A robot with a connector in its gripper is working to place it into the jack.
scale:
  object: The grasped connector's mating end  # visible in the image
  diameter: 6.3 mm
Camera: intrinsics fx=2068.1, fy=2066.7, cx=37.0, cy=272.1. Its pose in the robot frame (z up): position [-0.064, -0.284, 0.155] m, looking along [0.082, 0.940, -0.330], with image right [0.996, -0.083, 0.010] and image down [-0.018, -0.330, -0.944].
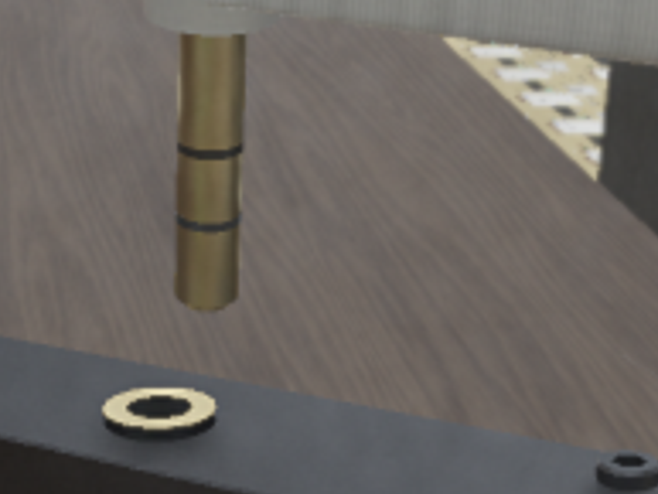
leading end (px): (206, 302)
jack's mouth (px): (159, 407)
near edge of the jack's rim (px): (159, 419)
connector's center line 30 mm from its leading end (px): (213, 12)
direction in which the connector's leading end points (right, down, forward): [0.01, 0.90, 0.43]
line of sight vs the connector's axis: 63 deg
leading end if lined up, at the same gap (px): (156, 307)
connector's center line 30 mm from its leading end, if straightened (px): (198, 1)
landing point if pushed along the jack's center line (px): (208, 401)
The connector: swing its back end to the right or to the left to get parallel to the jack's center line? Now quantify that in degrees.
left, 2 deg
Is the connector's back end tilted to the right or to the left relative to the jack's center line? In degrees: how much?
right, 2 deg
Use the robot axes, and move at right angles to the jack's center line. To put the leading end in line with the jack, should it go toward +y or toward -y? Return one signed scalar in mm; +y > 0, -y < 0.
-1
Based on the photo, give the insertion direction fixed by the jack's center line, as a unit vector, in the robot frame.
[0.05, -0.05, -1.00]
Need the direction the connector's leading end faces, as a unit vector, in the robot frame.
[0.03, 0.11, -0.99]
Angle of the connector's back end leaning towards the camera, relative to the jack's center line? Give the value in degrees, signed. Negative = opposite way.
+9
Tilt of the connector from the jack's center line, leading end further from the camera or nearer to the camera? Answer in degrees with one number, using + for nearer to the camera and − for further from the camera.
-9
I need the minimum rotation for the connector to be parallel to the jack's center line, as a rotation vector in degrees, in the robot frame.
[-9, -1, 0]
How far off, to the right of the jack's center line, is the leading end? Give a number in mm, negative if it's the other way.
+5
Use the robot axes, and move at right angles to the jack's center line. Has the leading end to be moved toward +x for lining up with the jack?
no
